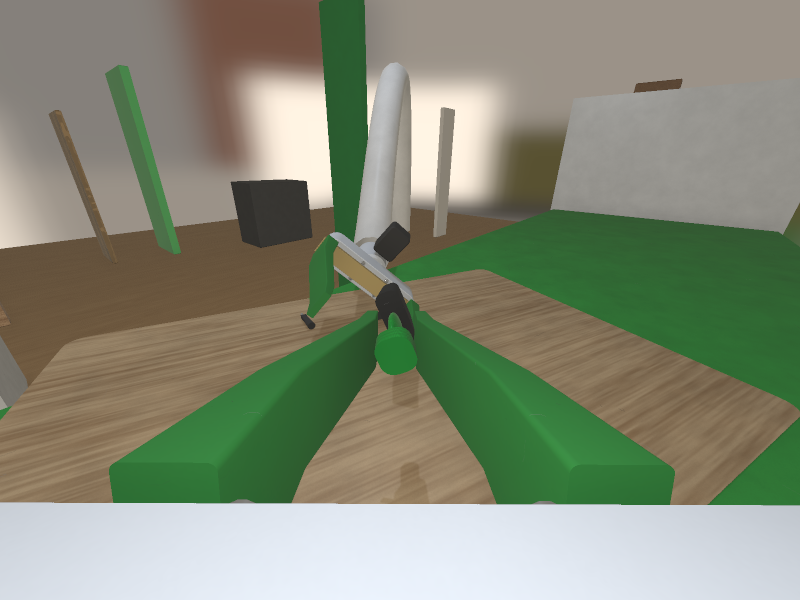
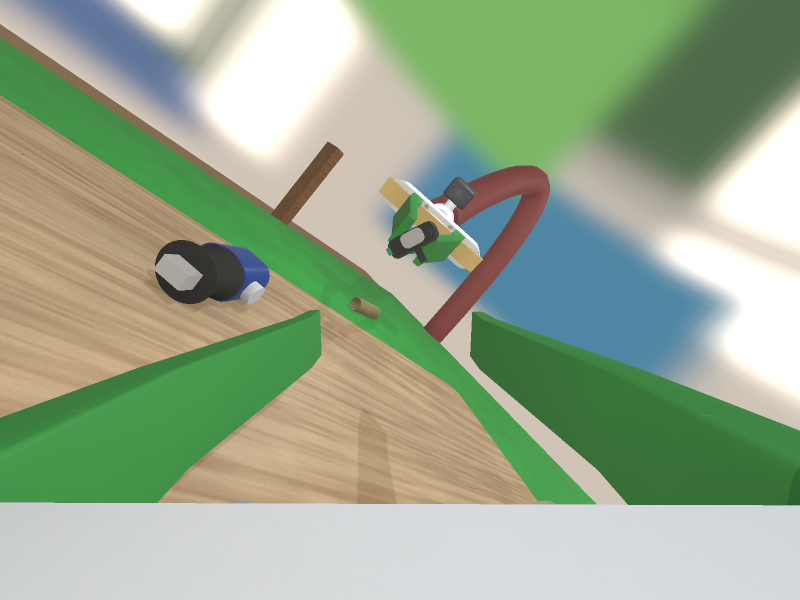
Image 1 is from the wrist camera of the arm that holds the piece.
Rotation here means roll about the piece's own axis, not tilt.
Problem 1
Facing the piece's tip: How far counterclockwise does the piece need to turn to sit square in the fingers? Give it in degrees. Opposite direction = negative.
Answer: 22.2
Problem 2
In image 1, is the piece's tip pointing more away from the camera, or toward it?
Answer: away
